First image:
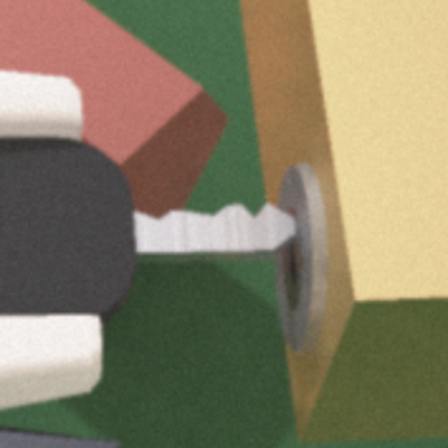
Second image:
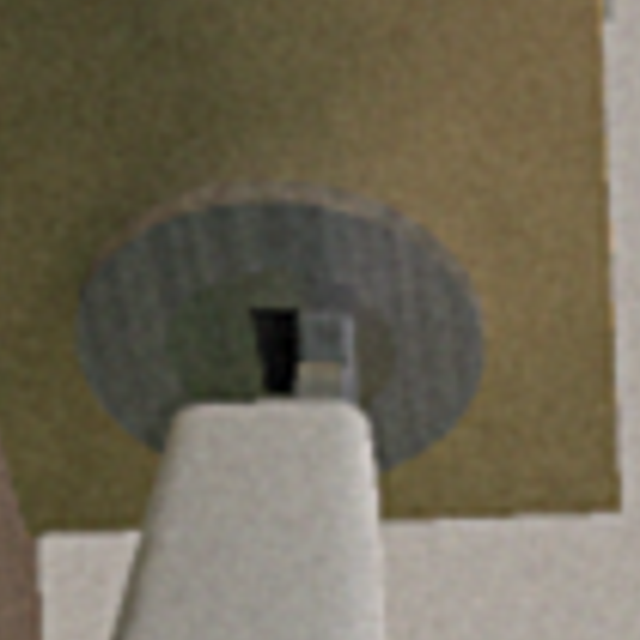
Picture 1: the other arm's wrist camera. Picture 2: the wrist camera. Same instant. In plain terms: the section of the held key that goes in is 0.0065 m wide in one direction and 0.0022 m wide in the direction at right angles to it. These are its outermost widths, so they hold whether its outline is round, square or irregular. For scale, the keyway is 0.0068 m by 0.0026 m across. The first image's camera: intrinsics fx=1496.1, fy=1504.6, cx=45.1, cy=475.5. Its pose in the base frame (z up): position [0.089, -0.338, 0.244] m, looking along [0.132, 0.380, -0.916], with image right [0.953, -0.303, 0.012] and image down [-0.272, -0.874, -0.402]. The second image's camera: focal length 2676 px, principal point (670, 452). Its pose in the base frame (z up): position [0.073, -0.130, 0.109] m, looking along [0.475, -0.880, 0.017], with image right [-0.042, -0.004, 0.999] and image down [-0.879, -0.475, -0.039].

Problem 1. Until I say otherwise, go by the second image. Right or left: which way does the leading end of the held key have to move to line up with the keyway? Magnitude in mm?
2.6 mm left
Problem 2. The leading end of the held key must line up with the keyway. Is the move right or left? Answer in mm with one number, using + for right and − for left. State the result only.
-2.6
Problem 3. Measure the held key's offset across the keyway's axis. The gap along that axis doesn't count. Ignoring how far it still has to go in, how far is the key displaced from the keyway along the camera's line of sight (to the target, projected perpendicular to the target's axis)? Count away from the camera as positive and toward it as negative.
-2.6 mm
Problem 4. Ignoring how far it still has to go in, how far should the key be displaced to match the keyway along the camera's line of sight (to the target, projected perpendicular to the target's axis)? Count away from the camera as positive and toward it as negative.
+2.6 mm
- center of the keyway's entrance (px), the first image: (292, 259)
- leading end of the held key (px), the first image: (293, 230)
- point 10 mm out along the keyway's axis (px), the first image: (209, 262)
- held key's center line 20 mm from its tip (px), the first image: (125, 234)
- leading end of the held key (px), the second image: (331, 324)
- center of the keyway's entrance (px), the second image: (281, 351)
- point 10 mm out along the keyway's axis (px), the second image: (269, 486)
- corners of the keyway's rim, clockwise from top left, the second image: (249, 307), (297, 306), (312, 394), (265, 396)
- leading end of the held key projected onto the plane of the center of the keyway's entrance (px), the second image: (331, 322)
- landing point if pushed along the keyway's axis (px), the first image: (294, 230)
